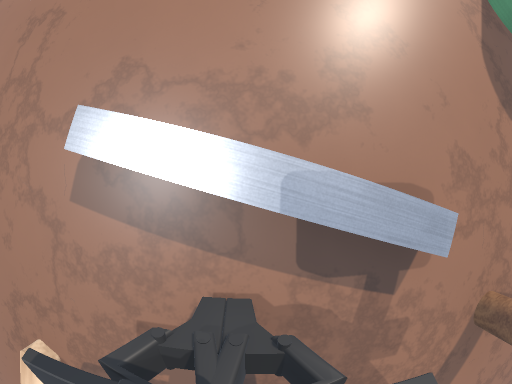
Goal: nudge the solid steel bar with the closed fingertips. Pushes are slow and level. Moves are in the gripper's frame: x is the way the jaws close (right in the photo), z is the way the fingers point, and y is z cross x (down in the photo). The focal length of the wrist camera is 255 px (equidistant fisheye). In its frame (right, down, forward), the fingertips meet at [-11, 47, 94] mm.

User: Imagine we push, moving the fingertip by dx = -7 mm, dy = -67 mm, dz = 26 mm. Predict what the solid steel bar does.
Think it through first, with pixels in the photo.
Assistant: The push goes from [227, 309] to [211, 128].
In the photo, it goes mostly up.
The center of mass is at [264, 180].
The push's line passes left of the center of mass.
Pushing up, left of the center of mass, turns it clockwise.
Answer: It slides, and turns clockwise by about 10° (seen from above).
